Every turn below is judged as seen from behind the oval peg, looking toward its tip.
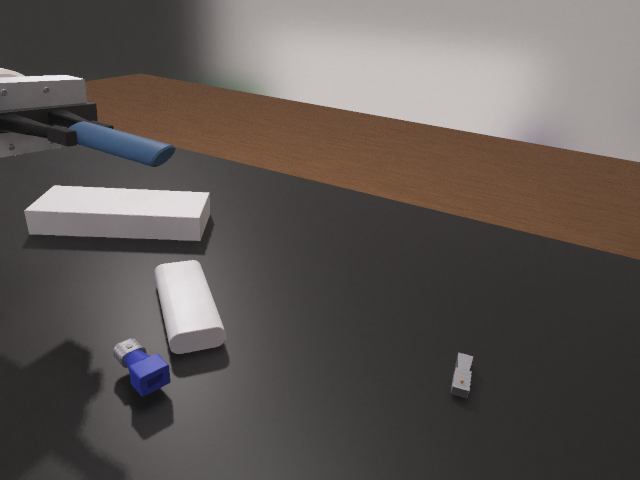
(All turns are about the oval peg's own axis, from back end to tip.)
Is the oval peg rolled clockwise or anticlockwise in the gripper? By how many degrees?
clockwise, 20°
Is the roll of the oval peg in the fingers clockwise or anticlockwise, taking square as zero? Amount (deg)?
clockwise, 20°
